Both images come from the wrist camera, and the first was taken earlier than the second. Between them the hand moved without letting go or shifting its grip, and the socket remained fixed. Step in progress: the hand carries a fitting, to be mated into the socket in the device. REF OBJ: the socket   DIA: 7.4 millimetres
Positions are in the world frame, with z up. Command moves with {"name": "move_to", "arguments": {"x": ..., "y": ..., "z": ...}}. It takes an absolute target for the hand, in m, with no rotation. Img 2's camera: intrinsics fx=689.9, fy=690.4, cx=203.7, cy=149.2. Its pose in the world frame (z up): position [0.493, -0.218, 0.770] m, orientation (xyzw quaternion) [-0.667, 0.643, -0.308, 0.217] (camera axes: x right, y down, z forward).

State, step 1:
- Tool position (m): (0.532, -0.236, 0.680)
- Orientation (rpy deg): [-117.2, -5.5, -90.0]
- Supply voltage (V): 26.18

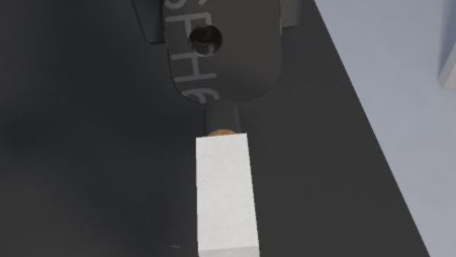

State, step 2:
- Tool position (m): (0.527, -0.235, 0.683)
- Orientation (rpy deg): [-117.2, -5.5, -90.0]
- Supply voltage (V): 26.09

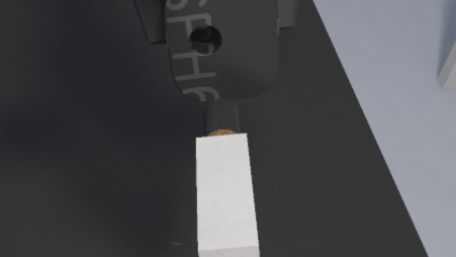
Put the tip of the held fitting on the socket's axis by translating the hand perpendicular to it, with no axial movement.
{"name": "move_to", "arguments": {"x": 0.528, "y": -0.233, "z": 0.686}}
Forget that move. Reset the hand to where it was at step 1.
{"name": "move_to", "arguments": {"x": 0.532, "y": -0.236, "z": 0.680}}
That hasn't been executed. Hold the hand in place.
{"name": "move_to", "arguments": {"x": 0.527, "y": -0.235, "z": 0.683}}
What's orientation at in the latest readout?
[-117.2, -5.5, -90.0]
